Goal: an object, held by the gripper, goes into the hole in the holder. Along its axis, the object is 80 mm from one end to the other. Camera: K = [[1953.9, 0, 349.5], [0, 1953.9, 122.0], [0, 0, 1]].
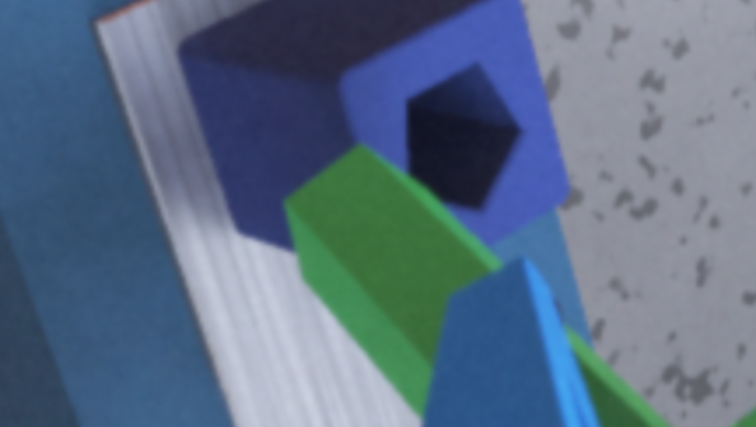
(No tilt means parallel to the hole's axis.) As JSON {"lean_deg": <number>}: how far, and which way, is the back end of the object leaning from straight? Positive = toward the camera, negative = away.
{"lean_deg": 4}
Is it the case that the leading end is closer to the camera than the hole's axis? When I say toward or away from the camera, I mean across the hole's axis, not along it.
Yes
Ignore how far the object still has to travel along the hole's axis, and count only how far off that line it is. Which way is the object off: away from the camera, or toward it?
toward
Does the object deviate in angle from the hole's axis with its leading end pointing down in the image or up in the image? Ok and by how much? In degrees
17° up
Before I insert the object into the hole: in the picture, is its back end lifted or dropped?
Dropped
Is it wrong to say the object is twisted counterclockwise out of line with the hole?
No
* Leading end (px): (352, 216)
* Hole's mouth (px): (462, 140)
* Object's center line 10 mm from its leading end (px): (399, 267)
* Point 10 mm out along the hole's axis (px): (528, 155)
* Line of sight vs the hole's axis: 39°
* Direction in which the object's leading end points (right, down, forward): [-0.41, -0.40, 0.82]
